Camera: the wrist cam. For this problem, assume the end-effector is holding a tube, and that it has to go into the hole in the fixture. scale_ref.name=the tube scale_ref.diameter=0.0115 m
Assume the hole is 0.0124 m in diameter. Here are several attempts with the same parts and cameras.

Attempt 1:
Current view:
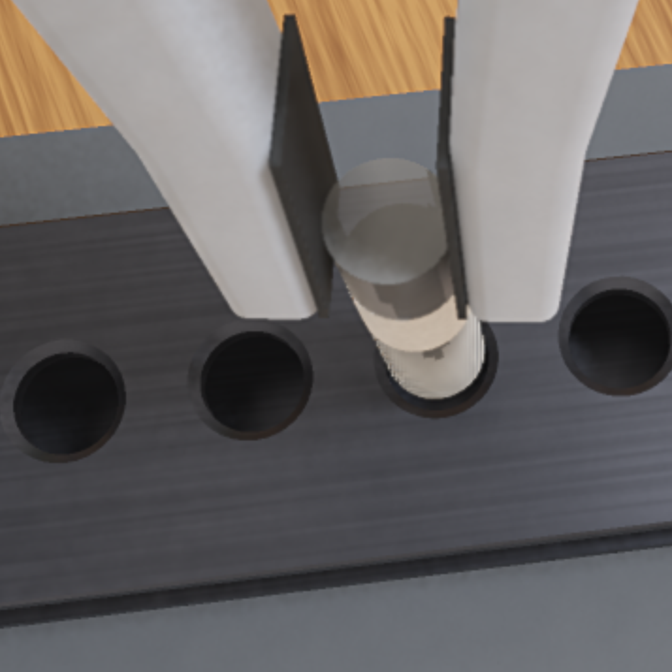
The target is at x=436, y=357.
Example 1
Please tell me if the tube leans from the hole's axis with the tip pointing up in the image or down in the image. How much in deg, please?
0°

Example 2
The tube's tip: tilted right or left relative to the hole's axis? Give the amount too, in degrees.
0°
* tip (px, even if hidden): x=435, y=352
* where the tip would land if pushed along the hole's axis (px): x=437, y=357

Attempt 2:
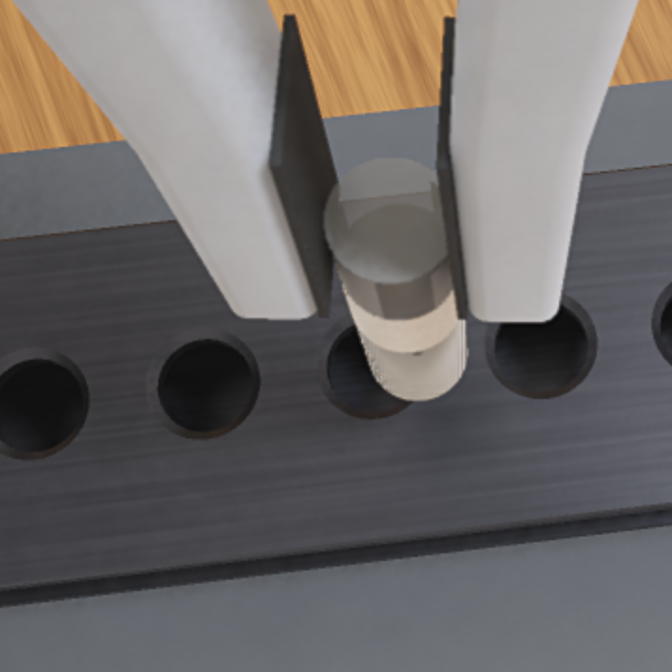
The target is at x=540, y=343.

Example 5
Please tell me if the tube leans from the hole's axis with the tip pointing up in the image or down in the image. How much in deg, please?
1° down

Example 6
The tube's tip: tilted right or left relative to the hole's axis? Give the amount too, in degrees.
2° left
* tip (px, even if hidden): x=418, y=354
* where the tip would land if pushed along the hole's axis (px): x=432, y=388

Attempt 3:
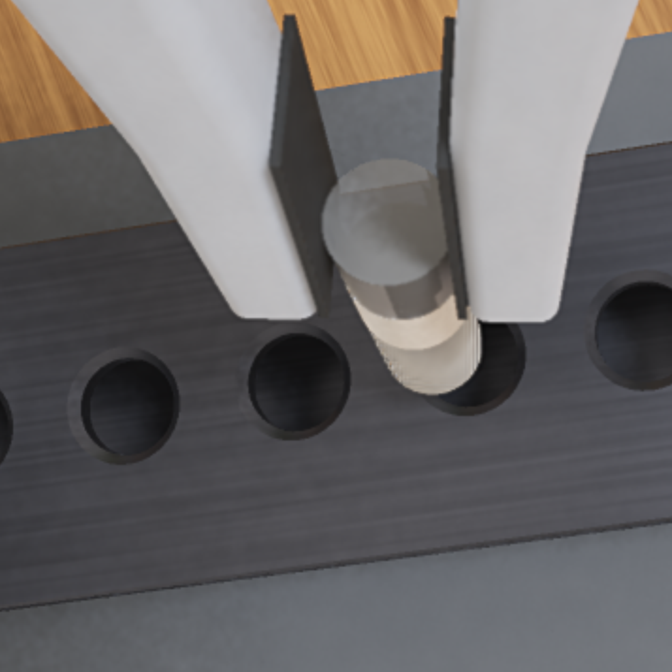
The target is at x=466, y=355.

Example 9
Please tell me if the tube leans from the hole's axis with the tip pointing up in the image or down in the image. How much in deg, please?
6° down

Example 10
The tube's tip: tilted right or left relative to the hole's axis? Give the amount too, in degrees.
8° left
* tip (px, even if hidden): x=433, y=347
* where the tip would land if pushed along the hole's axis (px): x=448, y=356

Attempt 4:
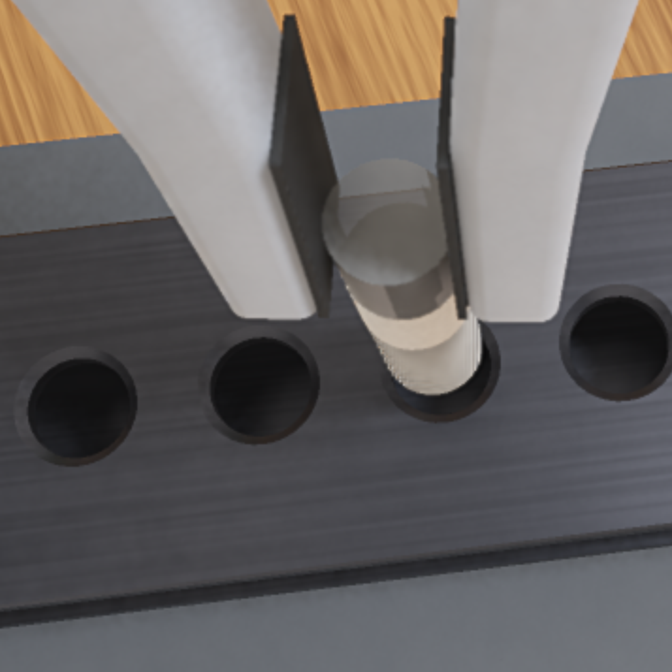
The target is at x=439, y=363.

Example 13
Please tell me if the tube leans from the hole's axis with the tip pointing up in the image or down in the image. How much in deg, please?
0°

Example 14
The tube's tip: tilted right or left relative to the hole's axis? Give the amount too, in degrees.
0°
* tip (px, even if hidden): x=433, y=348
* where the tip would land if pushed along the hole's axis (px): x=438, y=361

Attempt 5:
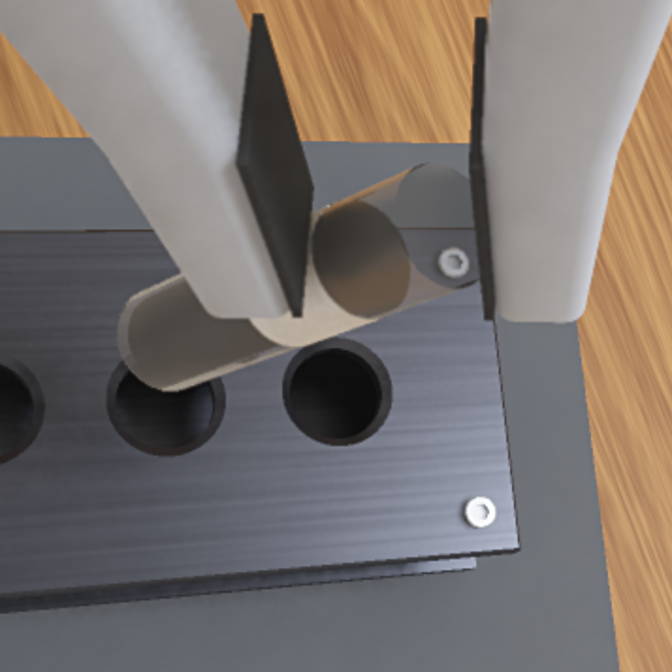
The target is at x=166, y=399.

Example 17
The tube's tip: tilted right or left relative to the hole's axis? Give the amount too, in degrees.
25° left
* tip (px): x=160, y=341
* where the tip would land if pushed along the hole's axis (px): x=138, y=396

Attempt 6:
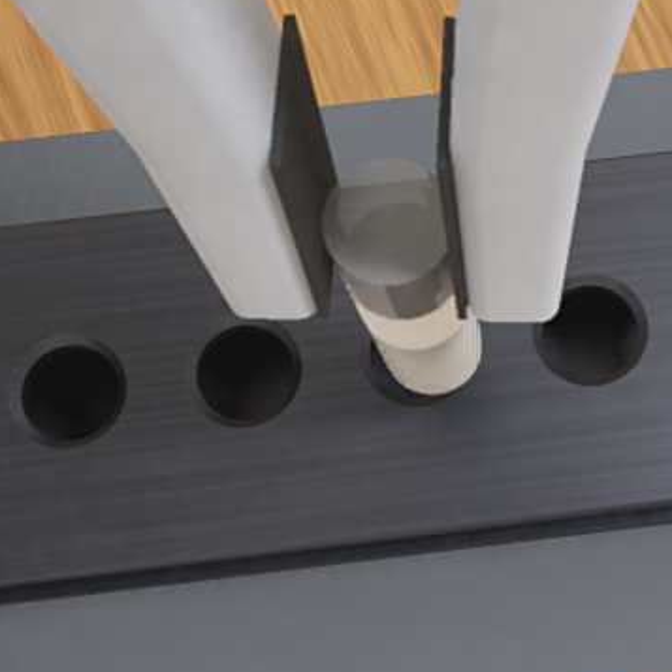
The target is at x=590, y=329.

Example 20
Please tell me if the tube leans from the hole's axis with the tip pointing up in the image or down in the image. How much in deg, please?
0°

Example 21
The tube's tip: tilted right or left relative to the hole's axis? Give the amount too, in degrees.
0°
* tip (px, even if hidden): x=433, y=347
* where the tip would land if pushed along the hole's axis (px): x=442, y=373

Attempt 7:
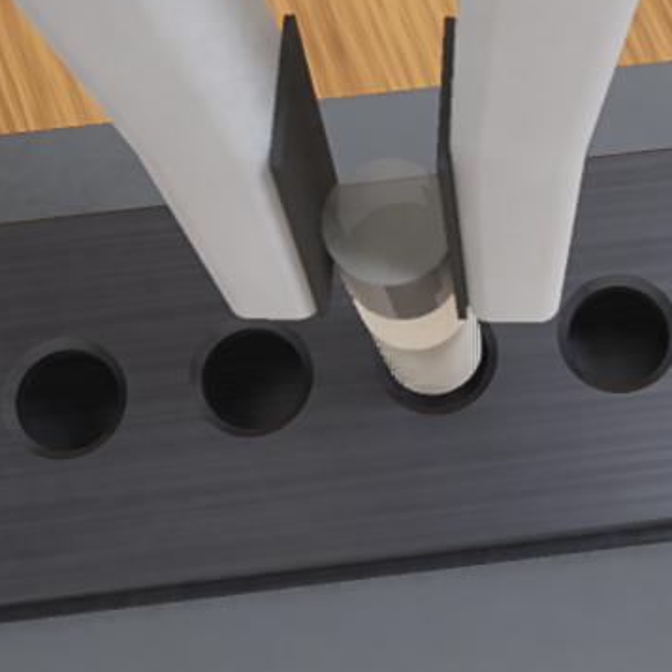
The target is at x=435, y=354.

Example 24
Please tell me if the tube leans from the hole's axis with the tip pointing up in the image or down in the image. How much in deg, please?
0°

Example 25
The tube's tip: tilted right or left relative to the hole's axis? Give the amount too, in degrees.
0°
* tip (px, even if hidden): x=433, y=347
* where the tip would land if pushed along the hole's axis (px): x=435, y=354
